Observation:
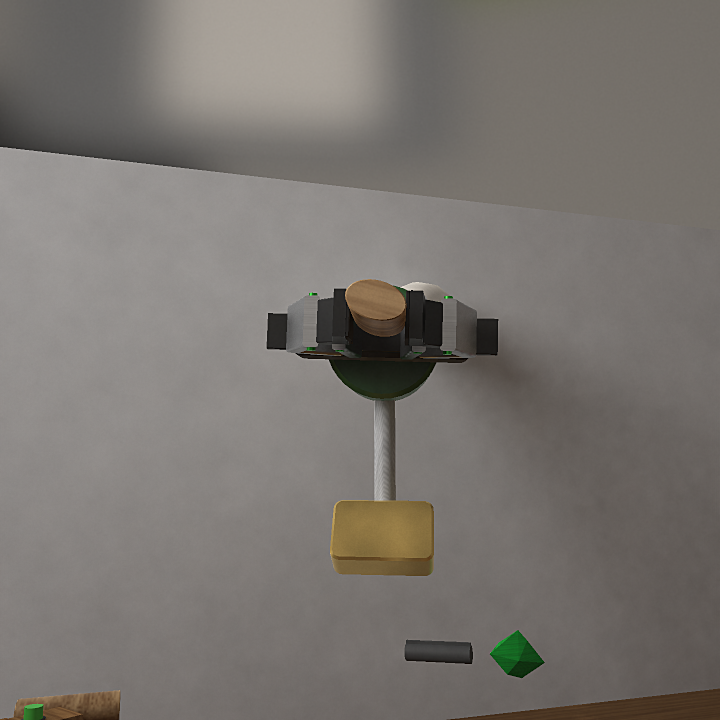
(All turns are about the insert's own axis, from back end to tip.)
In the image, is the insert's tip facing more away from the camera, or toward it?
toward
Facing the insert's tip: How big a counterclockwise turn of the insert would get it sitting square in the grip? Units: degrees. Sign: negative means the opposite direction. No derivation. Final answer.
14
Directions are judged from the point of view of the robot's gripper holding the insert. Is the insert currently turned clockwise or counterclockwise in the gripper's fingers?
counterclockwise
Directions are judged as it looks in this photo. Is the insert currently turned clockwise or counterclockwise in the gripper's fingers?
clockwise
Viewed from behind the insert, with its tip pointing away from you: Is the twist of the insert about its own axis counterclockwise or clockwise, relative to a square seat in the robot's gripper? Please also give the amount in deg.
counterclockwise, 14°
